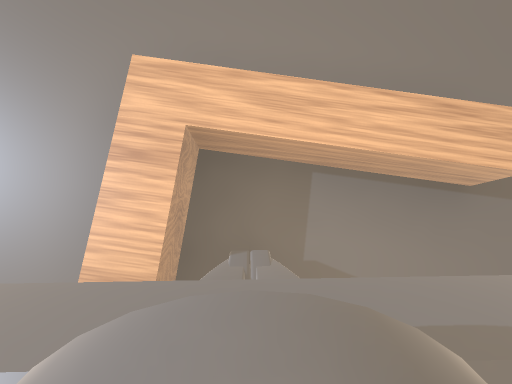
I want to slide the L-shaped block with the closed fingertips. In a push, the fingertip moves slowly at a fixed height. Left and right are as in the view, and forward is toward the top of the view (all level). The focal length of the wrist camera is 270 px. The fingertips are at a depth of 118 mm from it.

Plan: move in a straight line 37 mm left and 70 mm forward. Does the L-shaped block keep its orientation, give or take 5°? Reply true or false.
false

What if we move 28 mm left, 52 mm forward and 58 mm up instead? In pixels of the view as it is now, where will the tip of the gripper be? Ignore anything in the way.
(138, 73)
